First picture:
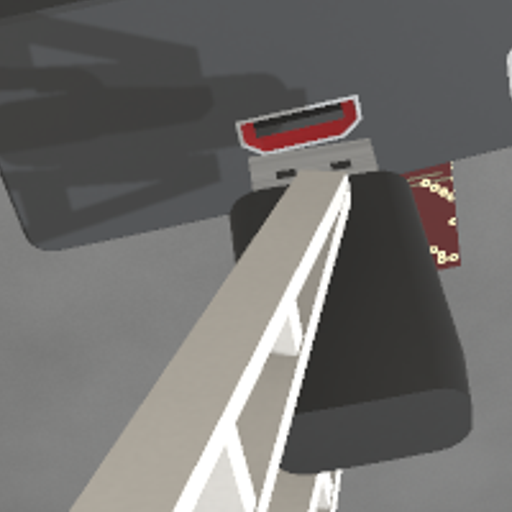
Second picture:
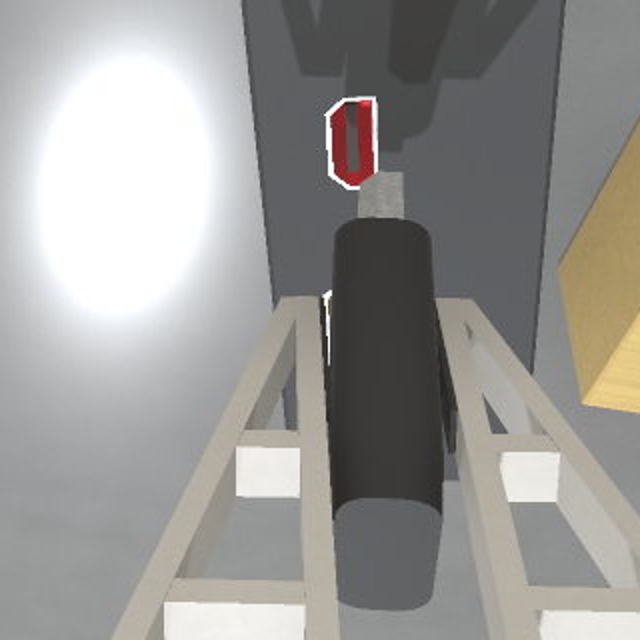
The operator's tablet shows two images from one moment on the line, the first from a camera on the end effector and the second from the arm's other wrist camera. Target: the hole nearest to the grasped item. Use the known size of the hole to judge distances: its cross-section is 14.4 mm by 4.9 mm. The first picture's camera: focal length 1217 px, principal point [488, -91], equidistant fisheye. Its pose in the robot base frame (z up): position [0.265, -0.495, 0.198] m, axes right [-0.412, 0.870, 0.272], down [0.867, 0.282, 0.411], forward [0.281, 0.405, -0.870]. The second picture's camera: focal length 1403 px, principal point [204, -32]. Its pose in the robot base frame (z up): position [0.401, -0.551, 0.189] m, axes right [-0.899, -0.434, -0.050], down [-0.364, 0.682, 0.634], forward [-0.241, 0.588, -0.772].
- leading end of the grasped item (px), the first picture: [310, 161]
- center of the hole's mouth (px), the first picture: [300, 127]
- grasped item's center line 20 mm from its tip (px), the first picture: [336, 281]
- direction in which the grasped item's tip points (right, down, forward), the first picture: [-0.25, -0.44, 0.86]
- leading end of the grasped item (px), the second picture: [378, 214]
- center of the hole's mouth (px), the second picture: [352, 144]
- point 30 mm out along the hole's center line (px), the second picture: [361, 363]
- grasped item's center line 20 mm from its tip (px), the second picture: [381, 364]
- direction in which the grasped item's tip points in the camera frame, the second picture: [0.08, -0.61, 0.79]
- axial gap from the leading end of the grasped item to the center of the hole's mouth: 10.6 mm
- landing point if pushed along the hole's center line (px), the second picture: [374, 144]
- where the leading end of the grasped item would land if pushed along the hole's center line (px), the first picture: [297, 111]

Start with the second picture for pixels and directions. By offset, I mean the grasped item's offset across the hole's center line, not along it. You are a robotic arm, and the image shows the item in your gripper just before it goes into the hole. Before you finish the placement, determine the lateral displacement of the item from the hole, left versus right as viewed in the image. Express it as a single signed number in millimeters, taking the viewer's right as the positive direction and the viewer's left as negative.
+2.5 mm

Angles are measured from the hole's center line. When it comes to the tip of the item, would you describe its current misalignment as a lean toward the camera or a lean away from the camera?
Away

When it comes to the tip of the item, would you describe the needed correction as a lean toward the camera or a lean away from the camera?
Toward

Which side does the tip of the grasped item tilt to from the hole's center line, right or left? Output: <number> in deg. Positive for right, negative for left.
2

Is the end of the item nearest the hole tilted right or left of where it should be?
right

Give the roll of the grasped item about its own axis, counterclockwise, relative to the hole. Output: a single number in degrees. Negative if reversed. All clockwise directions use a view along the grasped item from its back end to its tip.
-4

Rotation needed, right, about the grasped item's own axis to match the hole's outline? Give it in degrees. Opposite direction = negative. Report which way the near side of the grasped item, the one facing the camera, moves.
-4

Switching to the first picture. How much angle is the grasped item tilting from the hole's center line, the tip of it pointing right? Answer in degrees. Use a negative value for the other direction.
2

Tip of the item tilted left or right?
Right
